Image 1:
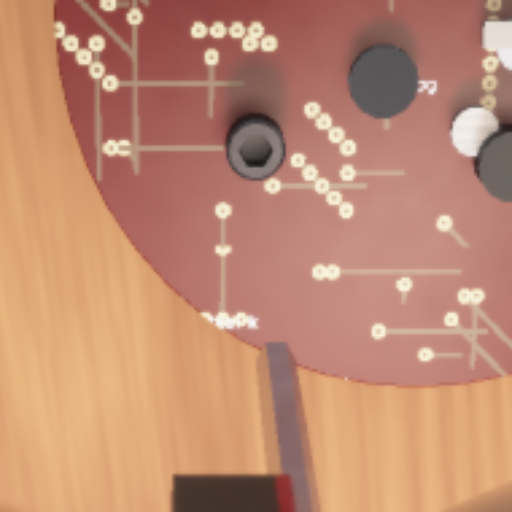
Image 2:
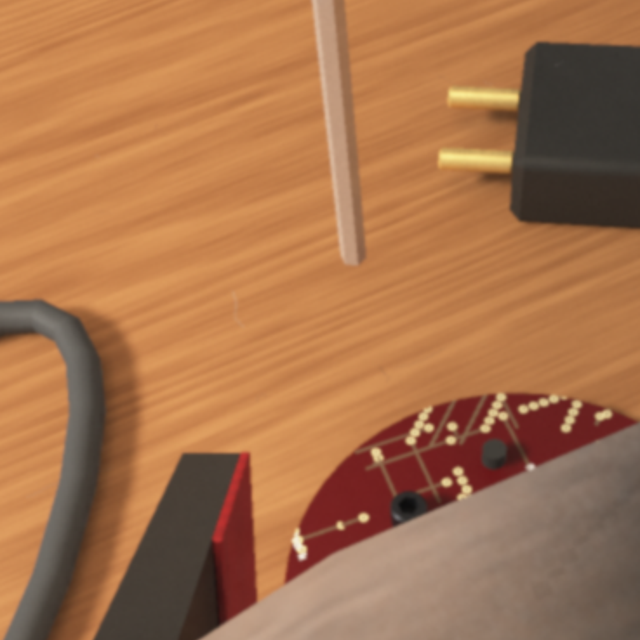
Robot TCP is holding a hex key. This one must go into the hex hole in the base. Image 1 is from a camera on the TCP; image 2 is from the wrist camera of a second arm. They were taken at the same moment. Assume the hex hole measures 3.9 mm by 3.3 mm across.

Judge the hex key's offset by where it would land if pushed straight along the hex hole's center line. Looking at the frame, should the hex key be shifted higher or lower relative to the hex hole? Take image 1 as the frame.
Higher

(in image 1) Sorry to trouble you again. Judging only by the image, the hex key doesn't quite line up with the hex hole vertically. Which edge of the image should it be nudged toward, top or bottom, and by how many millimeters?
Top, 5 mm

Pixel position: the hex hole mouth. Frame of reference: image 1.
(256, 150)

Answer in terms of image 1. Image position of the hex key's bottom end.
(275, 358)

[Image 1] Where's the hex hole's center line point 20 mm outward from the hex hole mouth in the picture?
(261, 186)

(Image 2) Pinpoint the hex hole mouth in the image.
(408, 505)

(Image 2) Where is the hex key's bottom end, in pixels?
(353, 257)

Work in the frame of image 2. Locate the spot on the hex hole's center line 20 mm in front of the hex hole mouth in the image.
(405, 440)

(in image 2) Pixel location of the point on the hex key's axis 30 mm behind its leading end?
(333, 50)

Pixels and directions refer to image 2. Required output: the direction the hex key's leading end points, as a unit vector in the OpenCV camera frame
[0.05, 0.47, 0.88]

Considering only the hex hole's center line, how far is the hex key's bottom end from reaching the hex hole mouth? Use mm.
63 mm

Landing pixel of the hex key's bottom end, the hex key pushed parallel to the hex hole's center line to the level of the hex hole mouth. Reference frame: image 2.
(379, 514)

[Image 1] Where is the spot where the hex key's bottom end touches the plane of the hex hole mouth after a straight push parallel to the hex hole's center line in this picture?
(254, 201)

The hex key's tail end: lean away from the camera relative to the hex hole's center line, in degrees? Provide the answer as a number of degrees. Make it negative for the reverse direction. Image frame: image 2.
0.0
